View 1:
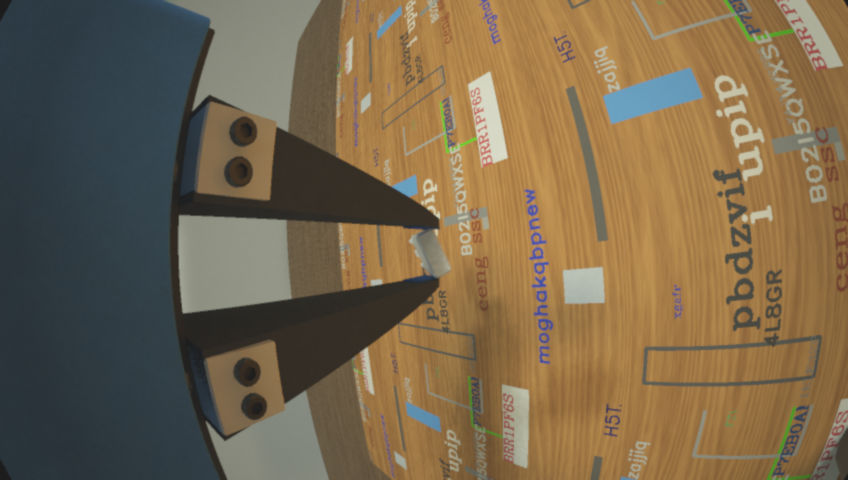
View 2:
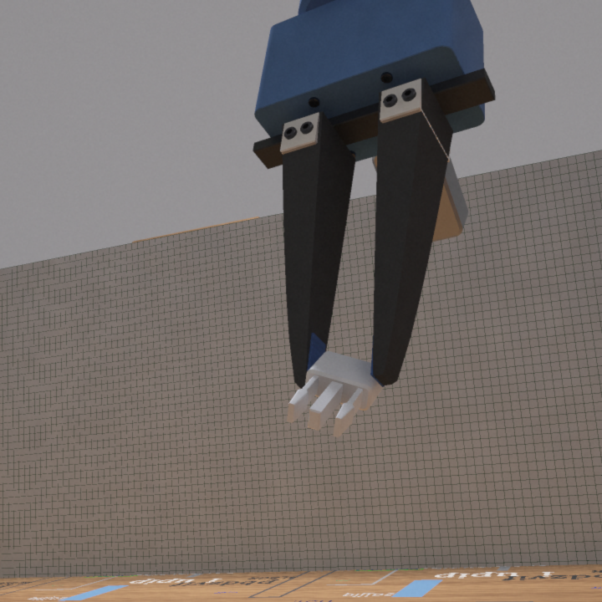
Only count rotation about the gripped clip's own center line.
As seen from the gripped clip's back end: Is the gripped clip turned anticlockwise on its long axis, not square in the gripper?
yes
